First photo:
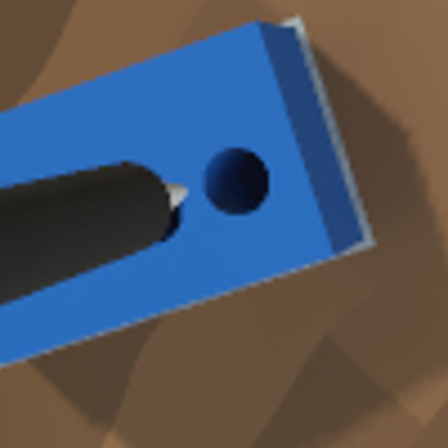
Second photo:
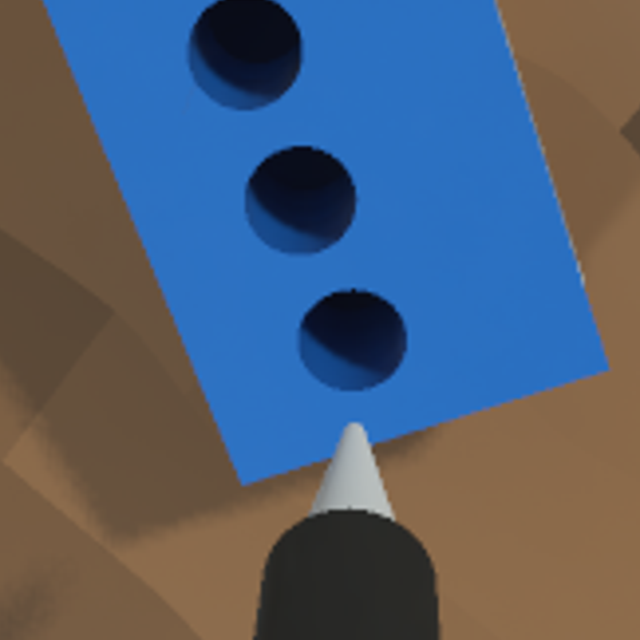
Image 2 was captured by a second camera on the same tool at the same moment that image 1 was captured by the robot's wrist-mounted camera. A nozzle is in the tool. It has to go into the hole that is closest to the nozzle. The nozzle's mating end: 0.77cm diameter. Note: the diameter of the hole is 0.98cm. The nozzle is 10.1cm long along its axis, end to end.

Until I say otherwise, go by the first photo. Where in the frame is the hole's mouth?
(236, 182)

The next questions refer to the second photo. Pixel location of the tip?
(354, 432)

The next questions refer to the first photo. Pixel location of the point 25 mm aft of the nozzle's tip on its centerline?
(126, 208)

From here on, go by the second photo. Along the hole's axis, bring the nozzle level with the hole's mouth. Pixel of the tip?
(351, 325)

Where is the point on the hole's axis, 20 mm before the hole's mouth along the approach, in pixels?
(353, 426)

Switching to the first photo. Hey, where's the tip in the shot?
(181, 191)

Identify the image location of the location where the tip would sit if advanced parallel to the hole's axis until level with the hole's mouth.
(226, 181)

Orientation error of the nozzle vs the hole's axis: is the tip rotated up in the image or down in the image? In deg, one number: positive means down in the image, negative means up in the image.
-1.2

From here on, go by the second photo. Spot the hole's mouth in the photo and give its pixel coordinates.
(352, 341)

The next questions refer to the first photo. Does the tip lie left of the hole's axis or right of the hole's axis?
Left

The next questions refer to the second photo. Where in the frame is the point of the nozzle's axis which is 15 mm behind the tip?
(351, 519)

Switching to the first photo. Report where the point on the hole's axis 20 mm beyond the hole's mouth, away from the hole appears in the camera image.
(202, 189)
